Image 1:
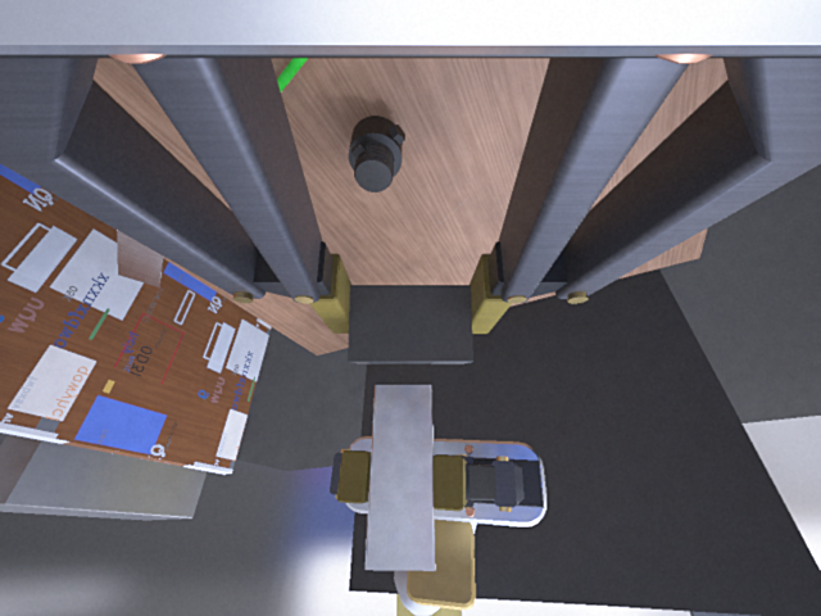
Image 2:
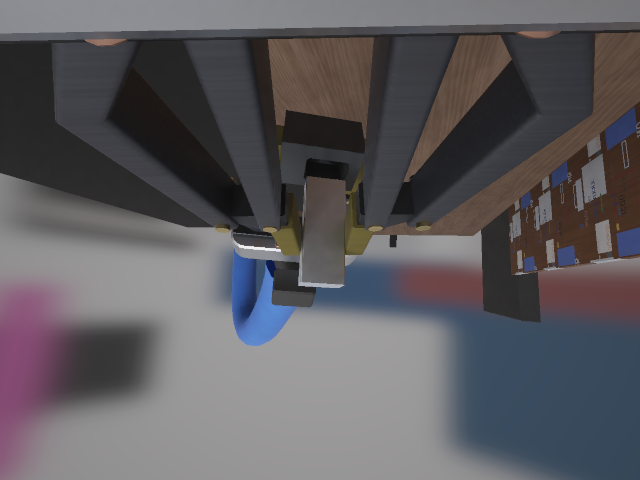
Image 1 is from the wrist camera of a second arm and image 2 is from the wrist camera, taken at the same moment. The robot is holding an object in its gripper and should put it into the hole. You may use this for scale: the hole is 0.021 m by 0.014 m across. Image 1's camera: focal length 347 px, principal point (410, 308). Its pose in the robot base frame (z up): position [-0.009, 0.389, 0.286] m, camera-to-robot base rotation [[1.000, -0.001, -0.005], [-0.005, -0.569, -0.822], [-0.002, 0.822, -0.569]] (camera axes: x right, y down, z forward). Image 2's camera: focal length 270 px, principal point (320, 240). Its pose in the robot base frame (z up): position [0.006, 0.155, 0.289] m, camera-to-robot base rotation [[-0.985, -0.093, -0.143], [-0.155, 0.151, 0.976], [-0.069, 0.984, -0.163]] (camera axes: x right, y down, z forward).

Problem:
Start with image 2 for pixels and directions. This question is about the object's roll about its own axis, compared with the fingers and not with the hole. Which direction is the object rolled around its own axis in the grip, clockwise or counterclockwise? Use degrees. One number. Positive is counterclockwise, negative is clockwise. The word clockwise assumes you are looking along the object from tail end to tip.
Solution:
-10
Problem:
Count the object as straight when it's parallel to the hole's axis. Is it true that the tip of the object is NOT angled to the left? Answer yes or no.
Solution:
yes
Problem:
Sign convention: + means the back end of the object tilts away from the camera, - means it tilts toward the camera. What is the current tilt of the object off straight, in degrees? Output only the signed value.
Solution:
+15
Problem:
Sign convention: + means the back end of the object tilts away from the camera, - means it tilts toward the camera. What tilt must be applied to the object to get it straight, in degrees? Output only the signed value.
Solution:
-15
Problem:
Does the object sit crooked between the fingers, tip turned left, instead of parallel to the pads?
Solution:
No
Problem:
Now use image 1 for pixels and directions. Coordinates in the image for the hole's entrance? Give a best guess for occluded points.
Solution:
(400, 363)
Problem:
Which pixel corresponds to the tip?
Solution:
(403, 389)
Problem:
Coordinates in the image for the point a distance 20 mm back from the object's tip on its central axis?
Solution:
(402, 453)
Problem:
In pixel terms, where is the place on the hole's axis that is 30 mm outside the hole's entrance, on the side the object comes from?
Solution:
(400, 456)
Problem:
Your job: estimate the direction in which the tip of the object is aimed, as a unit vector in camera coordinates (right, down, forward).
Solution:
[0.01, -0.90, 0.44]
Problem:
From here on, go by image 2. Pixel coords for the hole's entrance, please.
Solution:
(326, 171)
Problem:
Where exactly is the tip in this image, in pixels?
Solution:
(324, 184)
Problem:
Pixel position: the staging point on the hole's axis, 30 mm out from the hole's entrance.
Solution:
(327, 219)
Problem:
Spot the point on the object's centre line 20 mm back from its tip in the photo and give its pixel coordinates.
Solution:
(323, 223)
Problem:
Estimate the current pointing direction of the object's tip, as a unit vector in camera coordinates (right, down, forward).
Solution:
[0.04, -0.95, 0.30]
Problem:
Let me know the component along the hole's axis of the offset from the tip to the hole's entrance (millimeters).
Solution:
8.7 mm
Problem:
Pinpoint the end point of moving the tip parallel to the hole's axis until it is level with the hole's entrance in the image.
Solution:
(324, 171)
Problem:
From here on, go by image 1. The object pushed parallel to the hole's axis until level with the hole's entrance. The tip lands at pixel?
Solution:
(403, 363)
